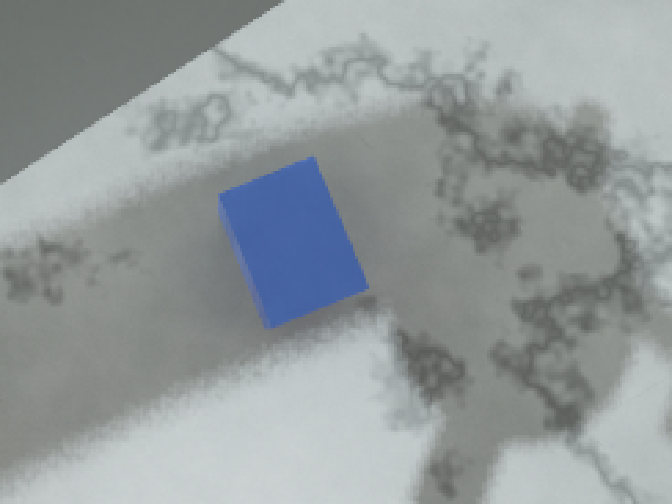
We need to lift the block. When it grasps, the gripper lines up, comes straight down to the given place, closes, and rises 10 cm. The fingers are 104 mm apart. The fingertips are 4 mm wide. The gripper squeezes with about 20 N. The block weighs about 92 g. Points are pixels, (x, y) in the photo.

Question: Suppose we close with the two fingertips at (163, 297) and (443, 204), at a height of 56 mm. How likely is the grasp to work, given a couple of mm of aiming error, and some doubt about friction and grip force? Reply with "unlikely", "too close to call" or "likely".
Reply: too close to call
